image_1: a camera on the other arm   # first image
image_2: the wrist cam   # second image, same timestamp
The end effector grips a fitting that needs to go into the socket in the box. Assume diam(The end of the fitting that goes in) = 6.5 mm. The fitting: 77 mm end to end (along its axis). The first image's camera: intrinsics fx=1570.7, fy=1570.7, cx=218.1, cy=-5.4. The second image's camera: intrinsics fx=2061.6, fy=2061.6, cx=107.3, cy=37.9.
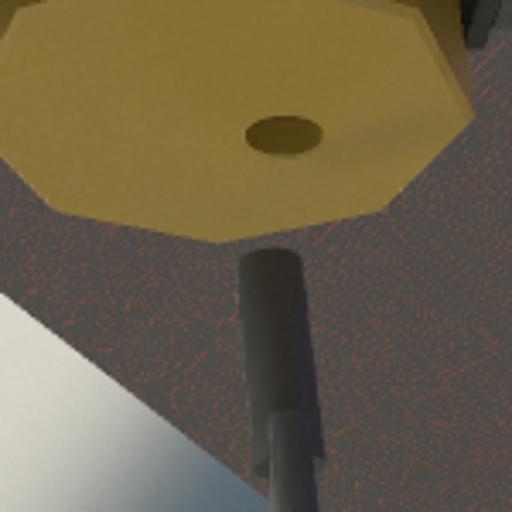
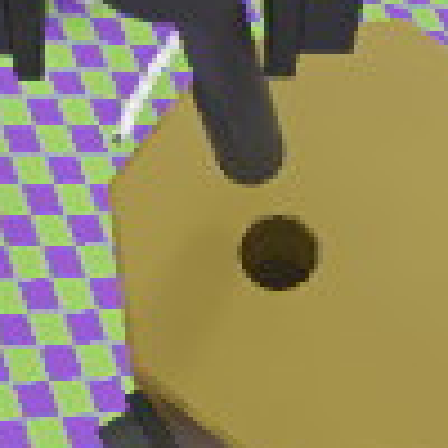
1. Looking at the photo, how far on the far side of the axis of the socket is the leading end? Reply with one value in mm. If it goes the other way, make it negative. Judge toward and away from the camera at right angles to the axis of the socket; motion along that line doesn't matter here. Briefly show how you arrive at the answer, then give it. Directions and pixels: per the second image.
The second image: leading end at (250, 153), socket at (278, 252)
The first image: leading end at (268, 262), socket at (284, 139)
Let g be the gap along the axis, d the offset away from the second image's camera, and s the offset to the right in the second image
s ≈ -2.4 mm
In the second image it looks 9.0 mm out along the axis: 0.25 g + 0.97 d + 0.02 s = 9.0
In the first image it looks 11.6 mm out along the axis: 0.85 g + 0.44 d - 0.29 s = 11.6
Solving: g = 9.2 mm, d = 6.9 mm
Answer: +6.9

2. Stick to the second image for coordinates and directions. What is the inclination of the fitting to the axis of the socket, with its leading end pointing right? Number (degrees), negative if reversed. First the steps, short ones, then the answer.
Leading end at (250, 153)
30 mm back along its center line: (215, 44)
If it were straight, that would be at (247, 39)
The difference has a component of 31.2 px left
At about 12.68 px/mm, that's 31.2 / 12.68 = 2.5 mm
Its back end leans asin(2.5 / 30) = 5° that way, so its leading end points right
Answer: +5

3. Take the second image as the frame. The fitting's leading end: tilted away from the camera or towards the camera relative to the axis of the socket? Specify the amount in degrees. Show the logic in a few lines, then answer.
If it were straight, the fitting would be seen about 17° from end-on
It's seen about 17° from end-on
Its back end leans 17 - 17 = 0°
Answer: 0°
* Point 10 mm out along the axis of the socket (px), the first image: (286, 233)
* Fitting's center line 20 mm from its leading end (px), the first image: (290, 472)
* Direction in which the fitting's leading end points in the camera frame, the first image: [-0.08, -0.81, 0.58]
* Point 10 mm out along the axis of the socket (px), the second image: (278, 224)
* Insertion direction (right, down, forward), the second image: [0.07, 0.35, 0.93]
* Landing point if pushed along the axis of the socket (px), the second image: (251, 181)
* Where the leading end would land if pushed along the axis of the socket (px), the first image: (266, 178)

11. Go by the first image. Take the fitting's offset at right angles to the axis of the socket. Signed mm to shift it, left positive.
-1.7 mm

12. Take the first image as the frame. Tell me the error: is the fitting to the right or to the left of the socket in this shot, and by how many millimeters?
To the left, 1.7 millimeters
